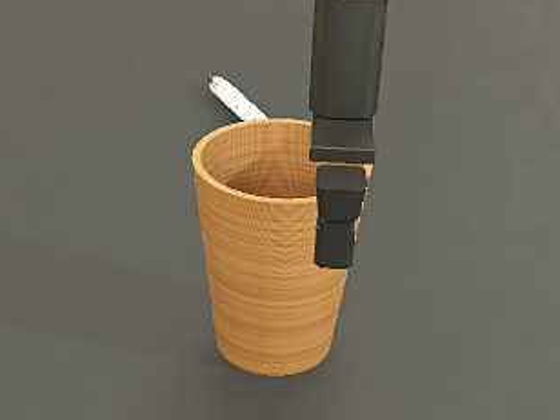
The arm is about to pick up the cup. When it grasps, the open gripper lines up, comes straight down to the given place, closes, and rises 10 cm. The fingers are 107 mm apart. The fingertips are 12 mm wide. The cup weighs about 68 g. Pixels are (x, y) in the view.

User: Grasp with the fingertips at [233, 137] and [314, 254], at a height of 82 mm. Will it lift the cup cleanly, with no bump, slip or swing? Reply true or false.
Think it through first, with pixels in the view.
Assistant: Way in: clear.
The fingers overlap it by 15 mm from their tips.
Width at the pads: 76 mm
Once gripped, the pads press on it head-on.
Weight: about 68 g
Center of mass: [277, 257], 6 mm horizontally from the middle of where it's gripped
The pads can hold that.
Answer: true
